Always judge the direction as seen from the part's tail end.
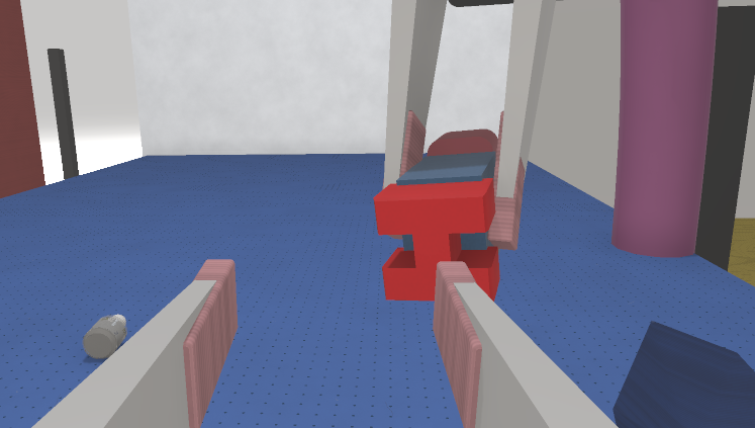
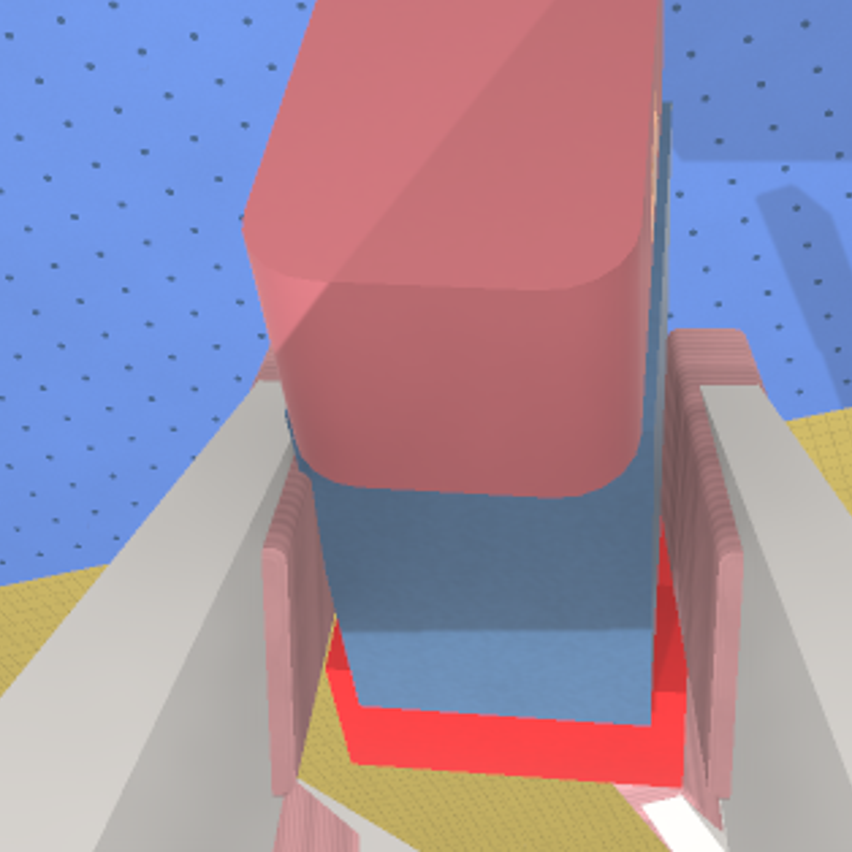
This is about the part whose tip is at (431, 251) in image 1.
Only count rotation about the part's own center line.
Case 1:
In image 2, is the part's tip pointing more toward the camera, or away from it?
Away
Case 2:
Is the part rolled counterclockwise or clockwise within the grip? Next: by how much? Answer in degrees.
6 degrees clockwise
